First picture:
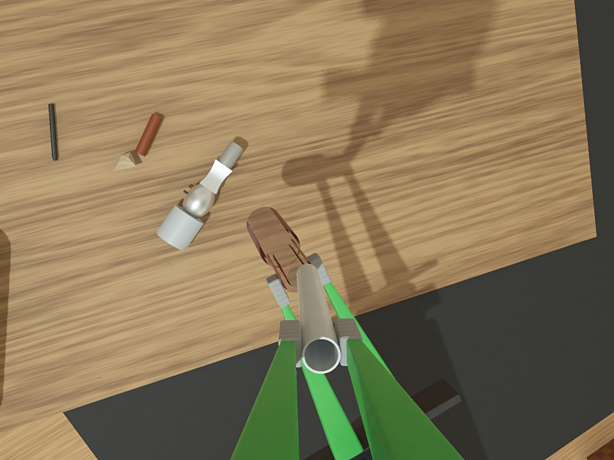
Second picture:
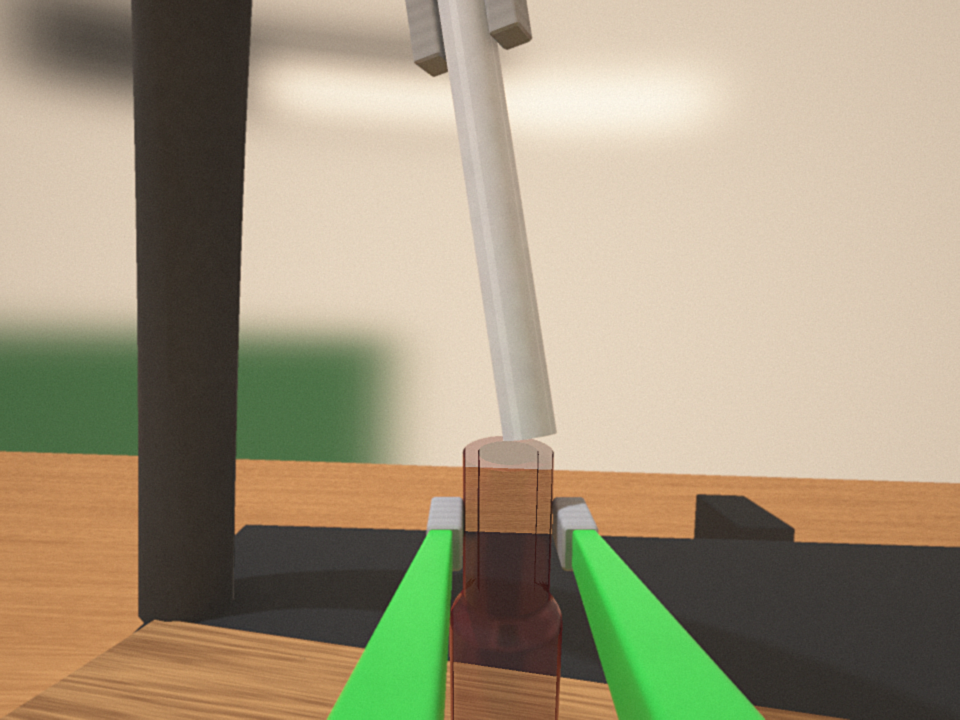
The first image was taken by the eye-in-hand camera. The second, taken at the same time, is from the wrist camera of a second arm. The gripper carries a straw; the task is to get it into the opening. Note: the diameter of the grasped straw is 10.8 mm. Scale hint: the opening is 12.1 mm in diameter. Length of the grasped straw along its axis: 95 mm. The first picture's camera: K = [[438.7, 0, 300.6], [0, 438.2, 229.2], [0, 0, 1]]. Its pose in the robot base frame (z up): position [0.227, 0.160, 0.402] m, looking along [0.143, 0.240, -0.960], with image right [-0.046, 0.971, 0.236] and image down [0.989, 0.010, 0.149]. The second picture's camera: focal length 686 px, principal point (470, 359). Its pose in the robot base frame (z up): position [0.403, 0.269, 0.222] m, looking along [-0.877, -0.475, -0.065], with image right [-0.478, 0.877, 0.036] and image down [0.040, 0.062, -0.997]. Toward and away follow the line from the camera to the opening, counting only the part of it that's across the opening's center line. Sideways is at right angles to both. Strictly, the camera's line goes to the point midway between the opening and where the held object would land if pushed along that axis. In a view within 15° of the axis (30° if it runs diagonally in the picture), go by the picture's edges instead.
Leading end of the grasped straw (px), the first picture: (307, 274)
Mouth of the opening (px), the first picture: (298, 276)
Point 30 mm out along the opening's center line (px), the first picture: (317, 305)
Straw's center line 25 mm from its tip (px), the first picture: (309, 287)
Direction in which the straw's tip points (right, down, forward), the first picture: [-0.03, -0.14, 0.99]
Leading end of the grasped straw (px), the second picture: (530, 436)
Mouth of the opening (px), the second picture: (508, 452)
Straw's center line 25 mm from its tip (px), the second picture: (511, 312)
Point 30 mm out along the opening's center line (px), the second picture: (510, 303)
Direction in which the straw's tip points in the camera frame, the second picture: [0.15, 0.99, -0.04]
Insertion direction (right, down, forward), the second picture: [0.00, 0.97, 0.26]
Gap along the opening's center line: 3.2 mm
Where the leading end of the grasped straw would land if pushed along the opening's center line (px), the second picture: (529, 451)
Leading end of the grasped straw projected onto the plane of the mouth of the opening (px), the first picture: (305, 271)

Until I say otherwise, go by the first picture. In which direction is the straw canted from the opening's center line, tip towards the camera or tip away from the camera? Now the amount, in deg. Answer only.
Away, 19°

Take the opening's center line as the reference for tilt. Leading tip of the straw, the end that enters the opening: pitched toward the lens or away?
Away

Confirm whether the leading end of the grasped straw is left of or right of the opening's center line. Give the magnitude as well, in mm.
Right, 4.3 mm

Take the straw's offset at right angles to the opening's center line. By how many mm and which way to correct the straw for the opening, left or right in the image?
4.3 mm left

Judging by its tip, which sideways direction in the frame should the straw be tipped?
Left

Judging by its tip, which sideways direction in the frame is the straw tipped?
Right

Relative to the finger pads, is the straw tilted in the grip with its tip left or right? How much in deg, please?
0°
